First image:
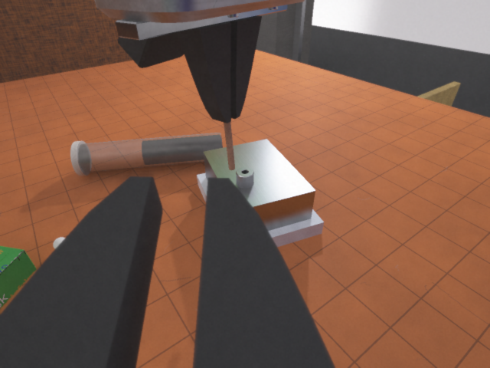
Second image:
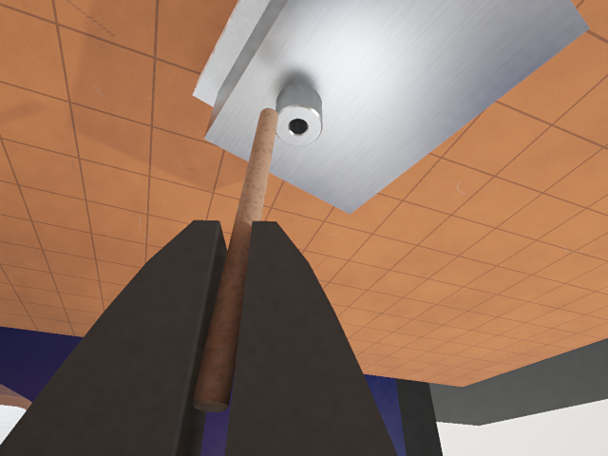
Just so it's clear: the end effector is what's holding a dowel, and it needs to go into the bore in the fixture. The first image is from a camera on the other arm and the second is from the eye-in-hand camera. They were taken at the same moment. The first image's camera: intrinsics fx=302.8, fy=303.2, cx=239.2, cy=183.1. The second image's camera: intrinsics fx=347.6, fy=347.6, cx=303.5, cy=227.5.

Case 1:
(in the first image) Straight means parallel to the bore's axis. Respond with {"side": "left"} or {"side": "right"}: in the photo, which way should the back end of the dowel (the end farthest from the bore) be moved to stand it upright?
{"side": "right"}
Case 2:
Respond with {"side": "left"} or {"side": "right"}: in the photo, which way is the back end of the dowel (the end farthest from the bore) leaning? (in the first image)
{"side": "left"}
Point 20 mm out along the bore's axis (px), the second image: (296, 181)
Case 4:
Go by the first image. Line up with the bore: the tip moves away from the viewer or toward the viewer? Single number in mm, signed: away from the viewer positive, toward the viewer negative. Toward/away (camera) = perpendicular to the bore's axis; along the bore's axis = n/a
1.9
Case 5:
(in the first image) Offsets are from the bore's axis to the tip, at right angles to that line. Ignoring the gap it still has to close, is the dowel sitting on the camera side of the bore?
Yes
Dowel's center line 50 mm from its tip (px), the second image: (230, 306)
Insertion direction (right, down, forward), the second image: [0.01, -0.79, 0.62]
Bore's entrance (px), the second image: (298, 127)
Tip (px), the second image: (269, 115)
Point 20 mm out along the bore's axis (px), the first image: (244, 146)
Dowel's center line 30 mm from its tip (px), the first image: (227, 129)
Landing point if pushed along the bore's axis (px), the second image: (270, 106)
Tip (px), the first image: (232, 168)
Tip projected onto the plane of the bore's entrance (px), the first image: (232, 173)
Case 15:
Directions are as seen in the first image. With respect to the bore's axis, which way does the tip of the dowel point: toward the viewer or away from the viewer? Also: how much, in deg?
0 degrees
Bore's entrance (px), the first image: (244, 171)
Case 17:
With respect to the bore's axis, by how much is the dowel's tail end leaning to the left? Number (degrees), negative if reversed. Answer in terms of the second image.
2
